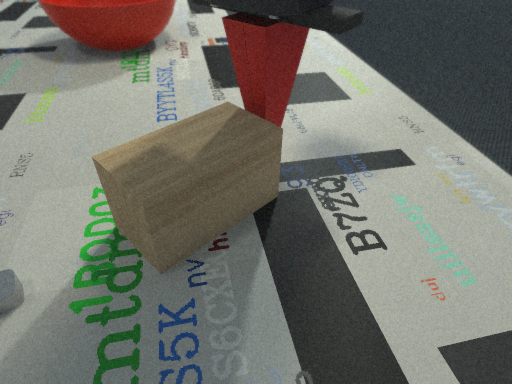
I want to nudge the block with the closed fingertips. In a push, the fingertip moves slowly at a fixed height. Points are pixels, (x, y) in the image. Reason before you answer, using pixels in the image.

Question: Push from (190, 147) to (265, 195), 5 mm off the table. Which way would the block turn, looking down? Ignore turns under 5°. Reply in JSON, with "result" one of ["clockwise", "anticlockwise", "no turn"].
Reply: Center of mass: (198, 179)
Looking along the push, its line passes 31 mm left of the center of mass.
Pushing on the left turns it clockwise.
Answer: {"result": "clockwise"}
